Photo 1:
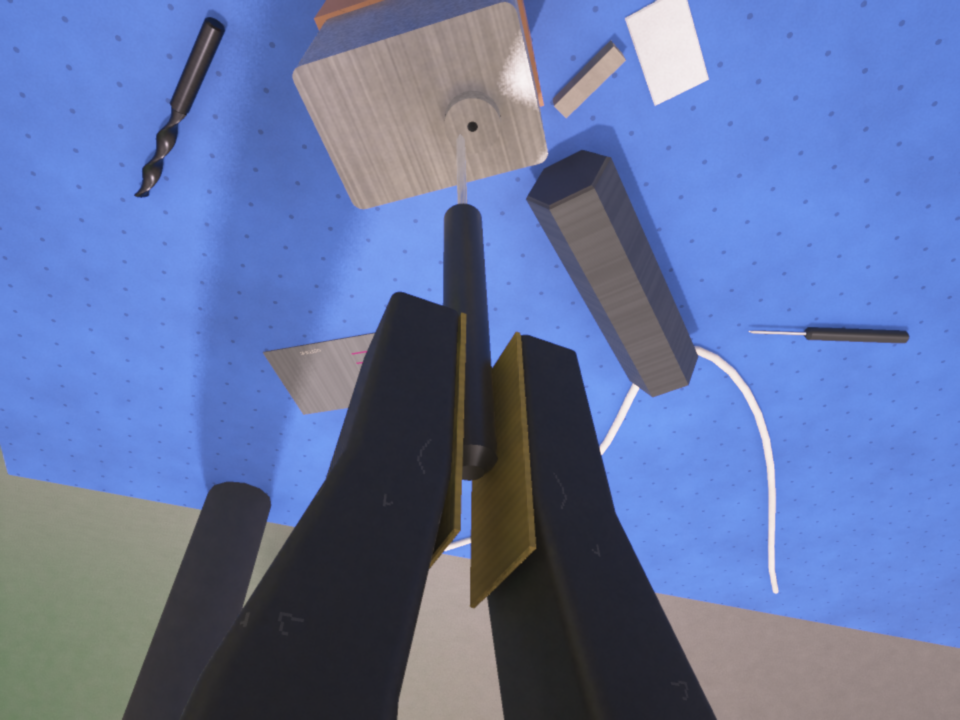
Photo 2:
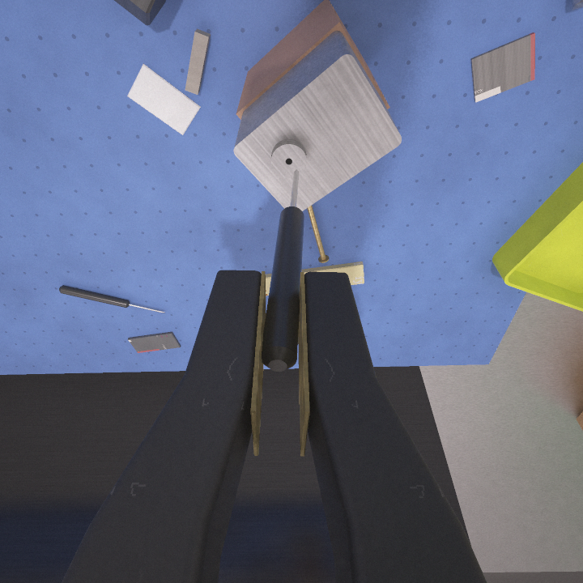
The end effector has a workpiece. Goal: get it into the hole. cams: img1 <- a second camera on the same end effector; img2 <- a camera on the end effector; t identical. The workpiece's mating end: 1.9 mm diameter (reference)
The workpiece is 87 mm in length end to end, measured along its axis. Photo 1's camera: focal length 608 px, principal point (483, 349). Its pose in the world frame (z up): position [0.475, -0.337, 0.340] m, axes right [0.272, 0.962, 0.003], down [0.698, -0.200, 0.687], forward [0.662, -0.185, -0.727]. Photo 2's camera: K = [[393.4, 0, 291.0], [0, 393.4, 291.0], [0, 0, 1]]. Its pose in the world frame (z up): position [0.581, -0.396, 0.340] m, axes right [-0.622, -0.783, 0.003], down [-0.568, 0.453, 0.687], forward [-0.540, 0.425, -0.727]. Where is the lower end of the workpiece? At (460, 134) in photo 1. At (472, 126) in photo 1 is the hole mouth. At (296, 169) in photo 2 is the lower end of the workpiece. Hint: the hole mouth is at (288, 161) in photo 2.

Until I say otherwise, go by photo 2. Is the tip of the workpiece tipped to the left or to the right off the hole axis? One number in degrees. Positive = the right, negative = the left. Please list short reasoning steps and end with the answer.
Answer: Tip at (296, 169)
50 mm back along its center line: (288, 251)
If it were straight, that would be at (299, 257)
The difference has a component of 10.4 px to the left
At about 3.84 px/mm, that's 10.4 / 3.84 = 2.7 mm
Its back end leans asin(2.7 / 50) = 3° that way, so its tip points to the right
Answer: 3
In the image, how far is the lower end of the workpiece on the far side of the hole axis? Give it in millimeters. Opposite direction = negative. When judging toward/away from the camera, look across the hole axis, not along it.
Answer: 0.0
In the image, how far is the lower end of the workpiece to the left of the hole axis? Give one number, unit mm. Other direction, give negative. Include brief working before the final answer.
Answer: Tip at (296, 169), hole at (288, 161)
Gap along the axis ≈ 6.4 mm
Pushed straight in, it lands at (296, 161)
Its miss has a component of 7.6 px to the right
Scale that way ≈ 2.73 px/mm
Offset = 7.6 / 2.73 = 2.8 mm
Answer: -2.8
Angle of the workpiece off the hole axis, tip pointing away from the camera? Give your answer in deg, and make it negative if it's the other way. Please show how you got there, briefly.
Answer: Tip at (296, 169)
50 mm back along its center line: (288, 251)
If it were straight, that would be at (299, 257)
The difference has a component of 5.8 px nearer to the camera
At about 3.04 px/mm, that's 5.8 / 3.04 = 1.9 mm
Its back end leans asin(1.9 / 50) = 2° that way, so its tip points further from the camera
Answer: 2
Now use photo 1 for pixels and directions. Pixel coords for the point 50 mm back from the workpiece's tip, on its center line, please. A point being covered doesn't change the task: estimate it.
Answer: (464, 280)
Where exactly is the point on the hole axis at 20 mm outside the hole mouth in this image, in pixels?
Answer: (471, 167)
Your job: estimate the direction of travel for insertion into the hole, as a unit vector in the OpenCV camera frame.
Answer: [0.00, -0.69, 0.73]
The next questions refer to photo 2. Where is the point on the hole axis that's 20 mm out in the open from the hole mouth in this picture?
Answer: (288, 188)
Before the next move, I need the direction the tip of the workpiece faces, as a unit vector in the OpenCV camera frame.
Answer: [0.05, -0.66, 0.75]
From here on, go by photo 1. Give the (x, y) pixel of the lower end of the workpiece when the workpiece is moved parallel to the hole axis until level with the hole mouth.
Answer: (461, 122)
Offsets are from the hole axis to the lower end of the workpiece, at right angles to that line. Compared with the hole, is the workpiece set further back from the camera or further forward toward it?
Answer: Further forward
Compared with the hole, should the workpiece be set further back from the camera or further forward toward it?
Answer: Further back
